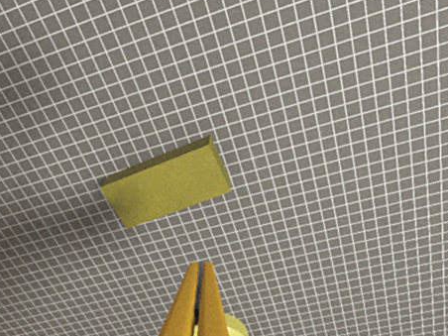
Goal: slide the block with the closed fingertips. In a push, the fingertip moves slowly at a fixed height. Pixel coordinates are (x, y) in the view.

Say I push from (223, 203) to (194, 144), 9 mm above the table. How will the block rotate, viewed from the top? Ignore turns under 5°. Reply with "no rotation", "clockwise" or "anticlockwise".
anticlockwise
